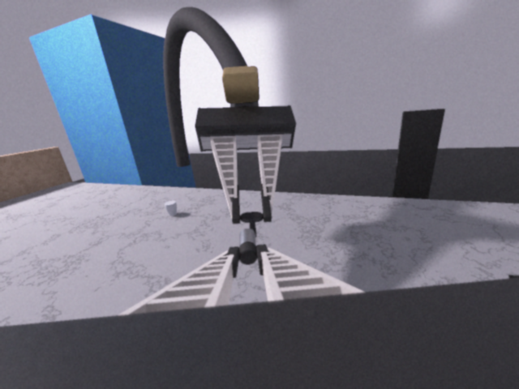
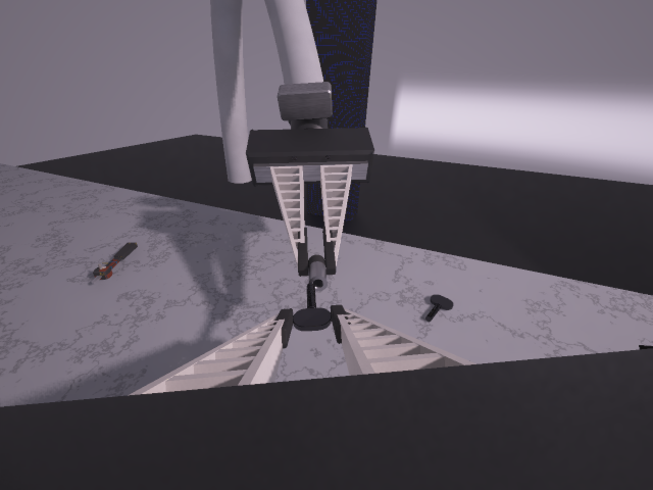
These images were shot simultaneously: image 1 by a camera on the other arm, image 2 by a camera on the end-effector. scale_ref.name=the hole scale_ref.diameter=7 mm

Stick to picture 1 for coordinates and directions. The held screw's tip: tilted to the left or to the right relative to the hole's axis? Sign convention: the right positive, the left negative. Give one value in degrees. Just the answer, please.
0.3
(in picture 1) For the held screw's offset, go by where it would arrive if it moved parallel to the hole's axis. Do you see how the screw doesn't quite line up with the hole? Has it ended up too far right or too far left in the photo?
It's ended up too far right.
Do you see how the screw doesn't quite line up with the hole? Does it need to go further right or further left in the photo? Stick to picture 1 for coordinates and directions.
It needs to go further left.
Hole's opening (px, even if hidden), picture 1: (247, 235)
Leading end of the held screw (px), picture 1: (253, 236)
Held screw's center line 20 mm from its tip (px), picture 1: (252, 224)
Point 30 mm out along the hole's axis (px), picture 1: (246, 218)
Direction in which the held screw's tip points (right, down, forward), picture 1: [0.08, 0.39, -0.92]
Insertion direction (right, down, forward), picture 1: [0.07, 0.38, -0.92]
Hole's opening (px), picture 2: (318, 283)
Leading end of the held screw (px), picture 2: (310, 285)
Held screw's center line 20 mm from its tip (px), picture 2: (311, 304)
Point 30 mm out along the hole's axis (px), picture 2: (320, 312)
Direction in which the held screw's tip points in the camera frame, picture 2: [-0.07, -0.46, 0.89]
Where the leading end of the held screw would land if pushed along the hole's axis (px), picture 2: (310, 285)
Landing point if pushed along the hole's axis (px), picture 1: (253, 236)
